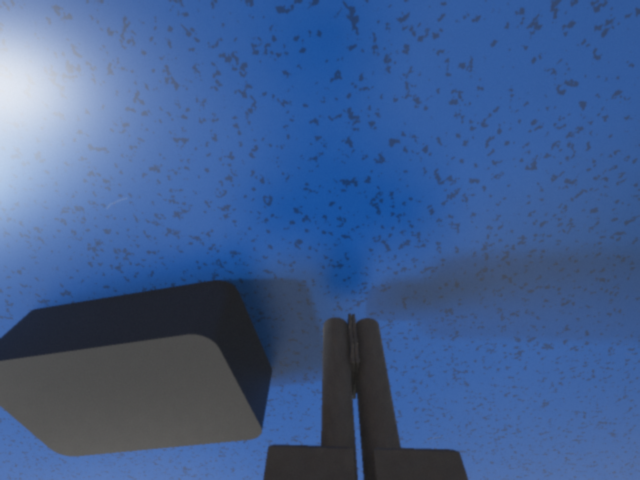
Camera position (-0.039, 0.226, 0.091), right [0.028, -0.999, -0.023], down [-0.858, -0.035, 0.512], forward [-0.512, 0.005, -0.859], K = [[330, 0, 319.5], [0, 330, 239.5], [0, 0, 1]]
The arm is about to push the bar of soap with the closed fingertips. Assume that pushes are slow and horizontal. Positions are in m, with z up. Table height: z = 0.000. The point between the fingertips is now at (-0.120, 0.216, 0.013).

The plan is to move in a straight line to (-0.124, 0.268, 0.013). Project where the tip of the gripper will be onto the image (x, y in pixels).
(193, 333)

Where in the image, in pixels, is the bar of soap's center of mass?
(140, 373)

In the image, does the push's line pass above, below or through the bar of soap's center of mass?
Above it

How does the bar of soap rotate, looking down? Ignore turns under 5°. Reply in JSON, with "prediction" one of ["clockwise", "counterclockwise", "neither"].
{"prediction": "counterclockwise"}

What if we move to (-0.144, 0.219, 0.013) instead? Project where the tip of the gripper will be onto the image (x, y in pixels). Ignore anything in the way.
(336, 377)

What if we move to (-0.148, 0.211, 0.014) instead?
(358, 387)
